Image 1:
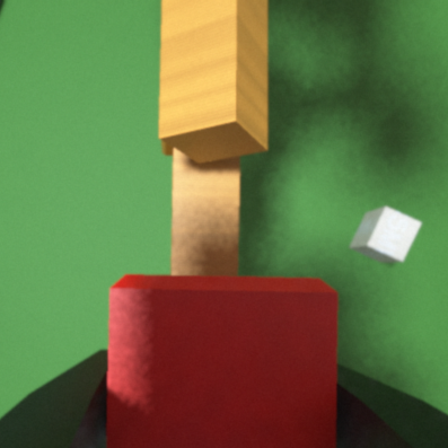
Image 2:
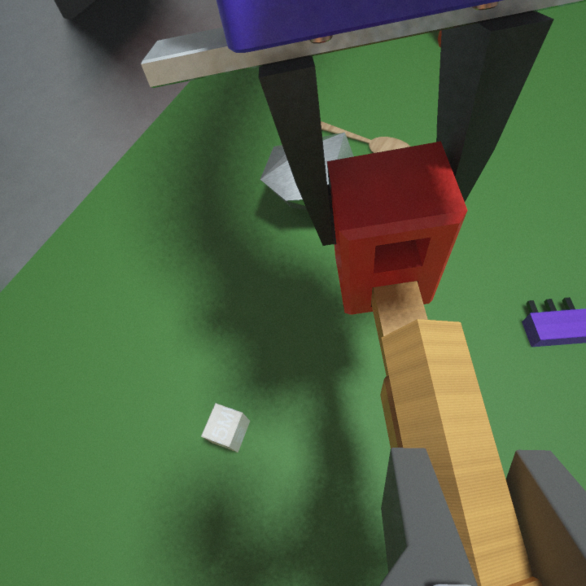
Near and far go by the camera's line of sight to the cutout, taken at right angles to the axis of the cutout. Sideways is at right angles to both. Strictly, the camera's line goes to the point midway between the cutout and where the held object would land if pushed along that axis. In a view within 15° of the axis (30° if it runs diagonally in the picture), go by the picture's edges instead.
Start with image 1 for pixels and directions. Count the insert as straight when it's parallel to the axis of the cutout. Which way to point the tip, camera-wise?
Away from the camera.
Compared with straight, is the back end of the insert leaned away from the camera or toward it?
Away from the camera
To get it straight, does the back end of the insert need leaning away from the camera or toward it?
Toward the camera
